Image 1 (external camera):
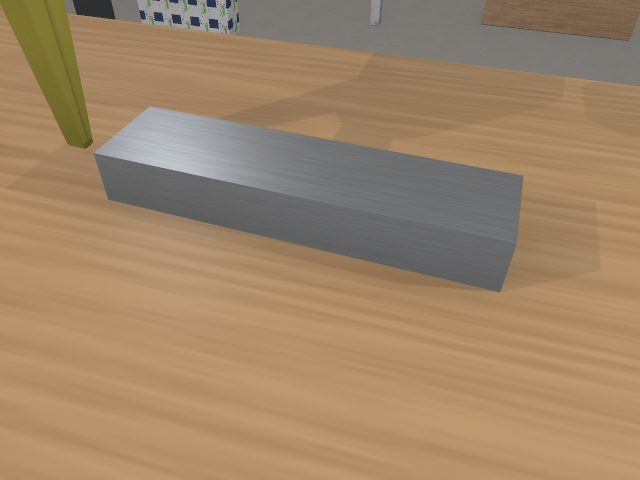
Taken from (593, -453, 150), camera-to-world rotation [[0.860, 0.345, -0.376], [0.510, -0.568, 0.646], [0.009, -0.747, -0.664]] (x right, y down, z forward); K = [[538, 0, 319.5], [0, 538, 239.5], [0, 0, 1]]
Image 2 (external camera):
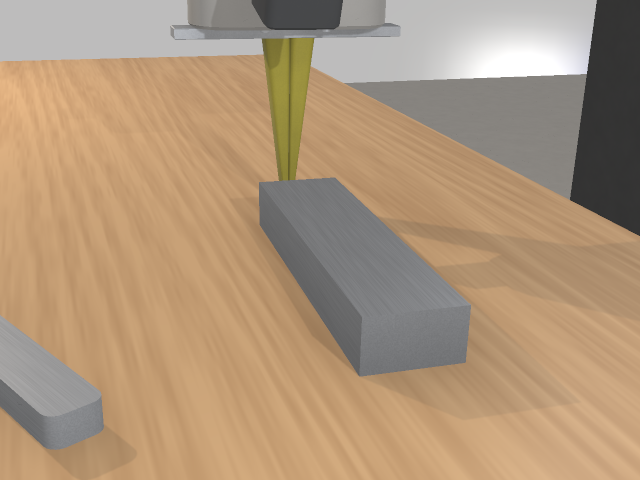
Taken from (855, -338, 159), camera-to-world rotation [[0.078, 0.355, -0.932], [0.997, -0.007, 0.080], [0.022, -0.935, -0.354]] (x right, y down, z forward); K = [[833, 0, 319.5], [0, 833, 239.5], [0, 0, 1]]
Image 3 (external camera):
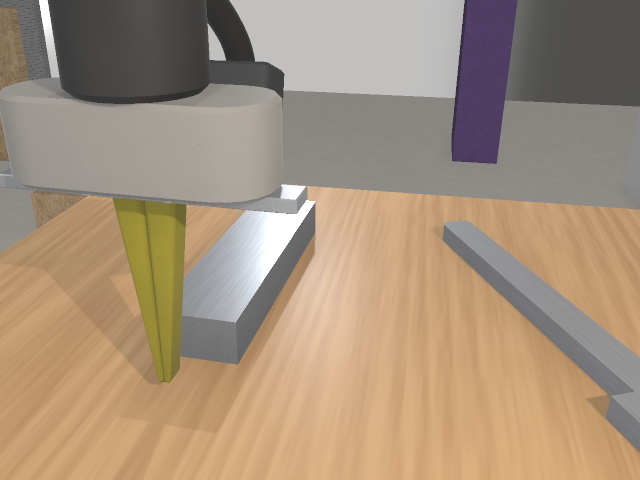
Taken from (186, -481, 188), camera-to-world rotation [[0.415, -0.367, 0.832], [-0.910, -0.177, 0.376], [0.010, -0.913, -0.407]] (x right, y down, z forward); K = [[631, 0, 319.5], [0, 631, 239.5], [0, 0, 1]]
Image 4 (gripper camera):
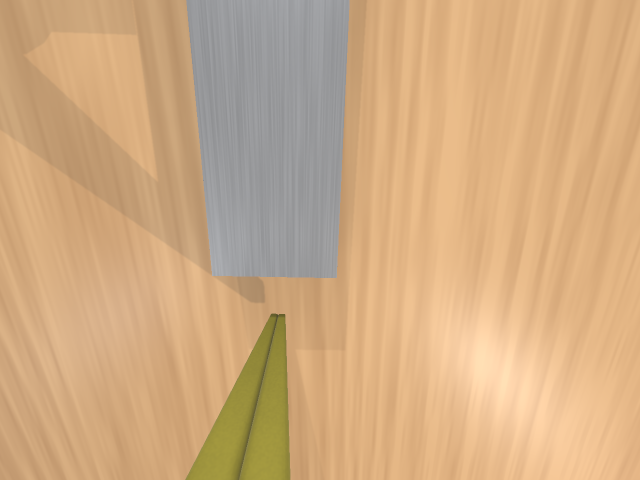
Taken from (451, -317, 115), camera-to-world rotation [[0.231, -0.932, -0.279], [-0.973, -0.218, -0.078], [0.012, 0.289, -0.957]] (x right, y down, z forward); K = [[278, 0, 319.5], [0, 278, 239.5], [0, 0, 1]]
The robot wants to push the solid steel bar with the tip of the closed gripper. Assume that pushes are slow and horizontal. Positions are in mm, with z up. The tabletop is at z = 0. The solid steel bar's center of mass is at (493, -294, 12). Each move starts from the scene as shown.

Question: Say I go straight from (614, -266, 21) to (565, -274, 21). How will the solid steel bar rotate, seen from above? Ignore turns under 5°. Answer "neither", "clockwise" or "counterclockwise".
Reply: neither

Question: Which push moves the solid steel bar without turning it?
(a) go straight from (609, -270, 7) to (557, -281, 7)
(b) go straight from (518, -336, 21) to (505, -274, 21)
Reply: (a)
